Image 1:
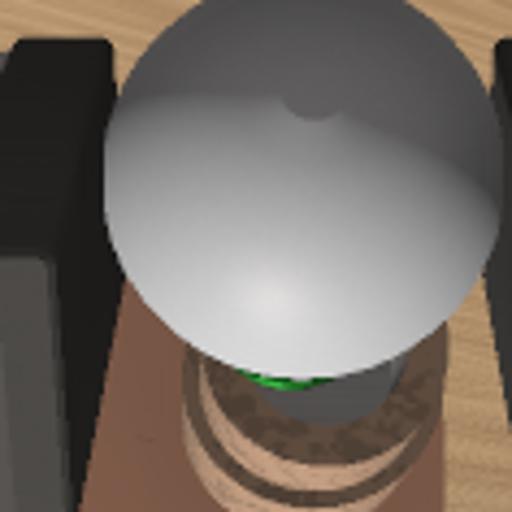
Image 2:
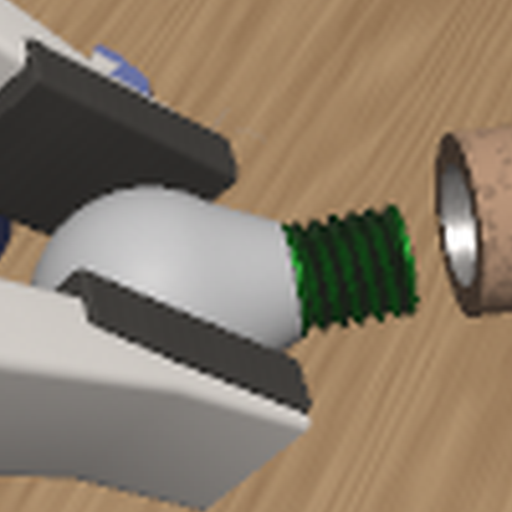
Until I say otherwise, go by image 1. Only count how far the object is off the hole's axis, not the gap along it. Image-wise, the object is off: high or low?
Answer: High

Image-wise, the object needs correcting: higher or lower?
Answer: Lower

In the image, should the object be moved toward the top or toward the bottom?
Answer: Bottom

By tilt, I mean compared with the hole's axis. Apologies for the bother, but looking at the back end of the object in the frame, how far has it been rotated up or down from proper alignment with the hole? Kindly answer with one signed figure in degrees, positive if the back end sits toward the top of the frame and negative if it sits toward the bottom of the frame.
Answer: +4°

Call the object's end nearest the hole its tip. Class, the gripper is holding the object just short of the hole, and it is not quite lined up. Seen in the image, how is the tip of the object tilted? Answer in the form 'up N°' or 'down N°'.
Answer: down 4°

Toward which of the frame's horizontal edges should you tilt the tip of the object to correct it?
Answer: Toward the top edge

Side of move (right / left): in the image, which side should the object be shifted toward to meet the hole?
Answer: Right

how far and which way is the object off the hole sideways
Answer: 4.5 mm left

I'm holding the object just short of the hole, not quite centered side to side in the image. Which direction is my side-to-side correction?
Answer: Rightward.
